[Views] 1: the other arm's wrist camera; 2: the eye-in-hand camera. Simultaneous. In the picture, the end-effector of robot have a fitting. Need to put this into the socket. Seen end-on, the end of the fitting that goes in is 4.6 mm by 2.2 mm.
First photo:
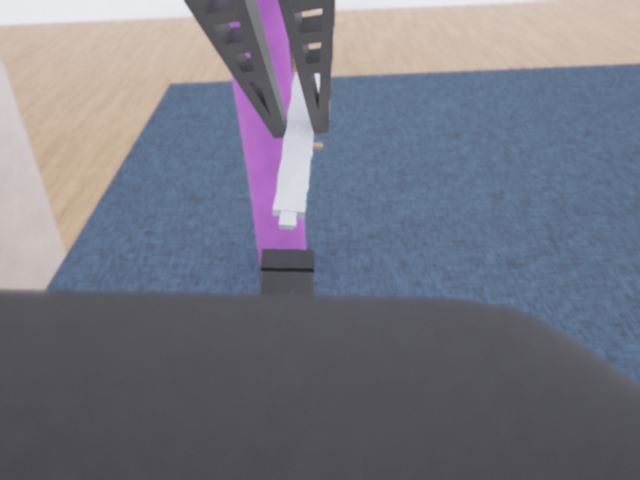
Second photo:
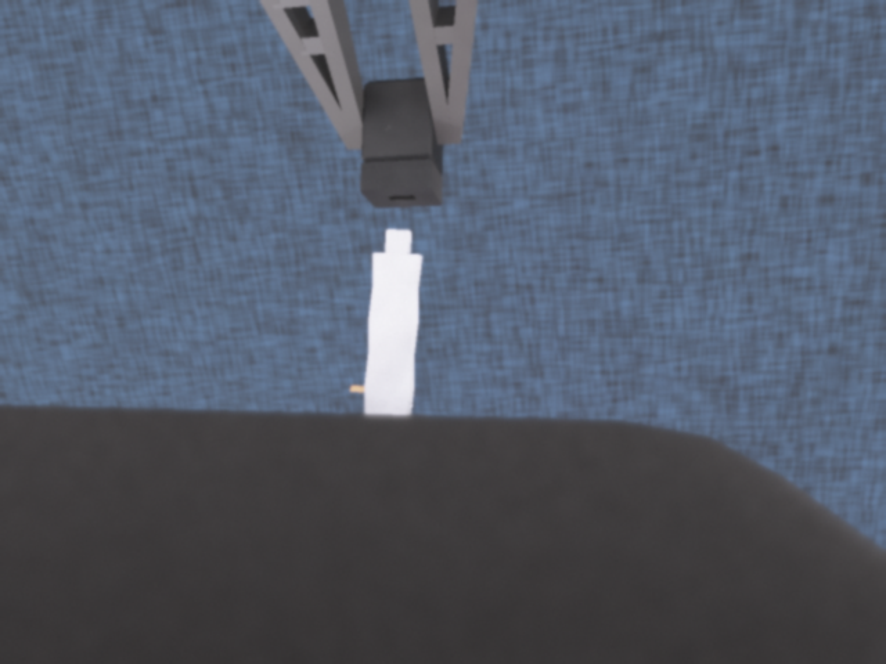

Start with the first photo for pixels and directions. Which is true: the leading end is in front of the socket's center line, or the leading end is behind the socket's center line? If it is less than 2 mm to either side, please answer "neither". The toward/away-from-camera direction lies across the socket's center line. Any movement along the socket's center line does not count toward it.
In front
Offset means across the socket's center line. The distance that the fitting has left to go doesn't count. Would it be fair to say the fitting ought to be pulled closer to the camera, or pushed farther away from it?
pushed
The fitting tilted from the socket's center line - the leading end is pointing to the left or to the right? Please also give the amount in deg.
Left, 4°
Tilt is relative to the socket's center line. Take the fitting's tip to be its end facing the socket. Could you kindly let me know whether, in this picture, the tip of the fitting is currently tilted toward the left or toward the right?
The tip is tilted toward the left.
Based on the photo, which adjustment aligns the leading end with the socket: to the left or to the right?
Right
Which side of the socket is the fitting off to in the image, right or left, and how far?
Left, 0.9 mm
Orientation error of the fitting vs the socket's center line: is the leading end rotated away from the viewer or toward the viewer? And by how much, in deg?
Toward, 8°
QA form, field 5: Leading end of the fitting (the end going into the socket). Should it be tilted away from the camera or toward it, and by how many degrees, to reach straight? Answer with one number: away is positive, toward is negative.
8°
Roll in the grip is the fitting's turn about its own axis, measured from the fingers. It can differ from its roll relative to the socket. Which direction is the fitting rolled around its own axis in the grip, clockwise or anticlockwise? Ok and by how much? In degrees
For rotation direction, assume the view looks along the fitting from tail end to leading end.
Unclear from this view: probably between 2° clockwise and 28° anticlockwise. I'd look again from closer, or from another side.
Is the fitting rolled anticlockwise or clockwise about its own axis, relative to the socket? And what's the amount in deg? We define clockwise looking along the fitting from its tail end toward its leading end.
Unclear from this view: somewhere between 25° clockwise and 4° anticlockwise. A closer look or another angle would help.
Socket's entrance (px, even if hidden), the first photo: (288, 258)
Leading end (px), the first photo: (287, 226)
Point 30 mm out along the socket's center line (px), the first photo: (292, 171)
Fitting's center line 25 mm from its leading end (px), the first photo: (295, 162)
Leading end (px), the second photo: (399, 230)
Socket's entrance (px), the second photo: (401, 198)
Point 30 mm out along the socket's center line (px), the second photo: (397, 340)
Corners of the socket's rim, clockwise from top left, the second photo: (388, 196), (412, 195), (415, 199), (391, 200)
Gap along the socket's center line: 8.1 mm
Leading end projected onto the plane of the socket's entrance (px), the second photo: (400, 192)
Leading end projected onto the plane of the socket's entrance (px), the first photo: (285, 252)
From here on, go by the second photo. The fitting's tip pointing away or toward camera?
toward
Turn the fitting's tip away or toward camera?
away
